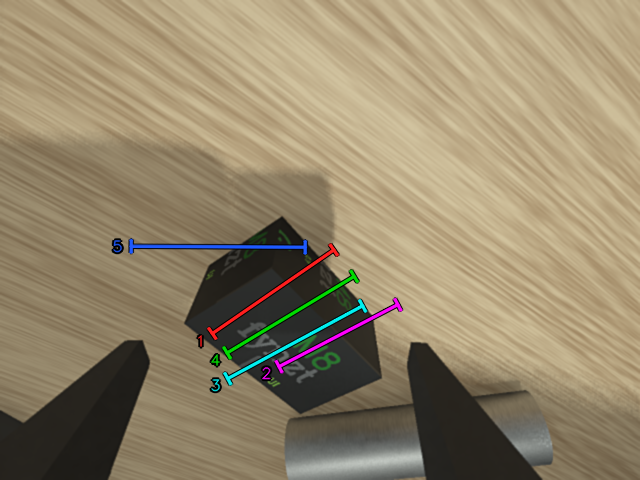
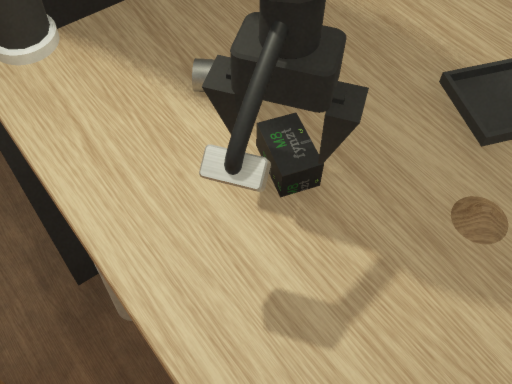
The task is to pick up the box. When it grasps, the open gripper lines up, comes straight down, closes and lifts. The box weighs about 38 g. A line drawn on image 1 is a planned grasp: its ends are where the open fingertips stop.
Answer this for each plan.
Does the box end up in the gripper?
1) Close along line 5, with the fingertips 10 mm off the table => No.
